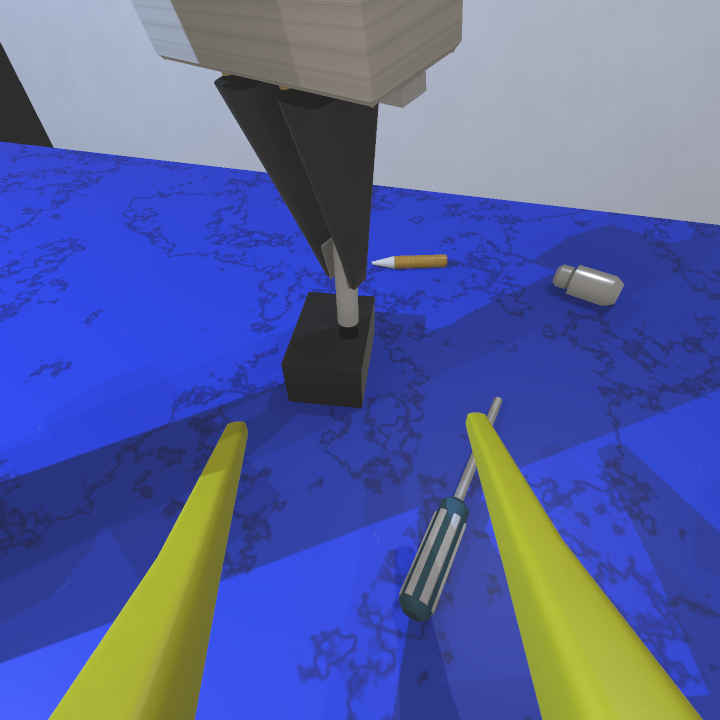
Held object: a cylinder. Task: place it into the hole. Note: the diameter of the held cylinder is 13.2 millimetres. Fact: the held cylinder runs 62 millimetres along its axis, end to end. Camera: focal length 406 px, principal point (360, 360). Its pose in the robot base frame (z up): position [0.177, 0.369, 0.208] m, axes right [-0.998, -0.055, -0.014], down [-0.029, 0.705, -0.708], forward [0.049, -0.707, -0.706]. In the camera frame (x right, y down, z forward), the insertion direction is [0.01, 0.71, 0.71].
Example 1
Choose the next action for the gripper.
Shift the cylinder 0.8 mm toward the camera. Then push it straight in.

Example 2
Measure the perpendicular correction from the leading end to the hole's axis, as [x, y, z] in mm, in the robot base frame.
[0.0, 0.8, 0.0]

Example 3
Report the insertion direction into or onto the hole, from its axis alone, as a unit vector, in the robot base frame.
[0.00, 0.00, -1.00]

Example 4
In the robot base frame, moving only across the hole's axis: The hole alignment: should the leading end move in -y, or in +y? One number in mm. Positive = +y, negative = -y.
0.8

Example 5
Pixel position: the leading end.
(348, 322)

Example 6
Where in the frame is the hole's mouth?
(348, 331)

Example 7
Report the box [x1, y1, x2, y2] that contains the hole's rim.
[336, 324, 360, 339]

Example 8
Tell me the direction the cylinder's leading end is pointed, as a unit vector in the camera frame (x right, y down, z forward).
[0.01, 0.71, 0.70]

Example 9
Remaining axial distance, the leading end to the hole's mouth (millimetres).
7.3 mm

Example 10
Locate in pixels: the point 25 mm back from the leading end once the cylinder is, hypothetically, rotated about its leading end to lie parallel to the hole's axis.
(346, 289)

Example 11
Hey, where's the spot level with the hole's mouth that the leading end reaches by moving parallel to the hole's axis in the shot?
(348, 331)
